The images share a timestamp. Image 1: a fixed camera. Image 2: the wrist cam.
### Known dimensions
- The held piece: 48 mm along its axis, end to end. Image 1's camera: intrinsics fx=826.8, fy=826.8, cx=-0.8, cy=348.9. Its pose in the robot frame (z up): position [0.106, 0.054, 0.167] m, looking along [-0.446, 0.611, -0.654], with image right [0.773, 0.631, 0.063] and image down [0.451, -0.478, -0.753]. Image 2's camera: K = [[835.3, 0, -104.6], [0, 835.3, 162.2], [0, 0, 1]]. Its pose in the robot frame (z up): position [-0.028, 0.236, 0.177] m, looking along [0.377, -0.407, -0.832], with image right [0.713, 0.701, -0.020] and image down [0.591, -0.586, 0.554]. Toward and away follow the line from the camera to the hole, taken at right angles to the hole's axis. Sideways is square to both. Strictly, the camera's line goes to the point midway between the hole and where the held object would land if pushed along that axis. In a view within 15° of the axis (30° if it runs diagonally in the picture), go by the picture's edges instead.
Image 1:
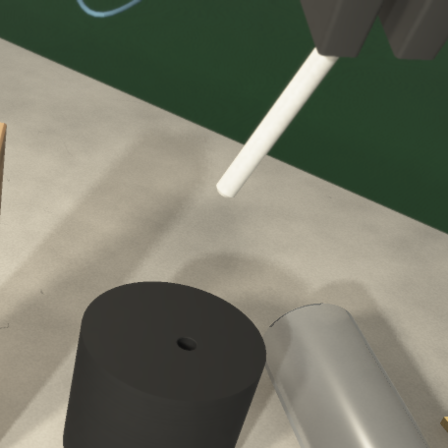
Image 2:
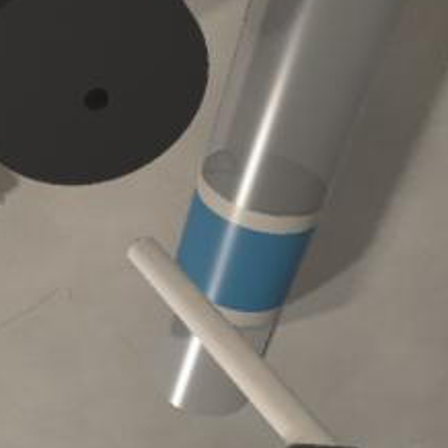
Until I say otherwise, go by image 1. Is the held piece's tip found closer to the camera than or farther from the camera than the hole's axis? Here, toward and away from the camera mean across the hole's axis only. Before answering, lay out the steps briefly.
Image 1: tip at (223, 193), hole at (187, 343)
Image 2: tip at (138, 245), hole at (97, 99)
Let g be the gap along the axis, d the offset away from image 1's camera, and s the offset to the right in image 1
s ≈ -1.1 mm
In image 1 it looks 32.1 mm out along the axis: 0.79 g + 0.62 d = 32.1
In image 2 it looks 22.0 mm out along the axis: 0.52 g - 0.56 d + 0.64 s = 22.0
Solving: g = 41.9 mm, d = -1.6 mm
So: closer
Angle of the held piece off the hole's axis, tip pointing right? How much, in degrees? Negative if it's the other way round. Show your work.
Tip at (223, 193)
30 mm back along its center line: (317, 65)
If it were straight, that would be at (262, 50)
The difference has a component of 57.6 px right
At about 5.58 px/mm, that's 57.6 / 5.58 = 10.3 mm
Its tail end leans asin(10.3 / 30) = 20° that way, so its tip points left
So: -20
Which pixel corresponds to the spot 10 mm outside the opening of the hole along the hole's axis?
(196, 311)
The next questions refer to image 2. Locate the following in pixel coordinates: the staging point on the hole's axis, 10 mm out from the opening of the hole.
(108, 127)
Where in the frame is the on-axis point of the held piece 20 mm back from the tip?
(226, 344)
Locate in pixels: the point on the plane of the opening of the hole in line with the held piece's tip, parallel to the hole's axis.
(89, 103)
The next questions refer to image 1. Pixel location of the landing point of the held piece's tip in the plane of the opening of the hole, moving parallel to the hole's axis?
(181, 345)
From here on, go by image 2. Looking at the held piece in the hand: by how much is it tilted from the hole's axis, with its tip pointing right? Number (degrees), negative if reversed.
-18
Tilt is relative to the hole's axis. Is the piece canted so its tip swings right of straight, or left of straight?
Left
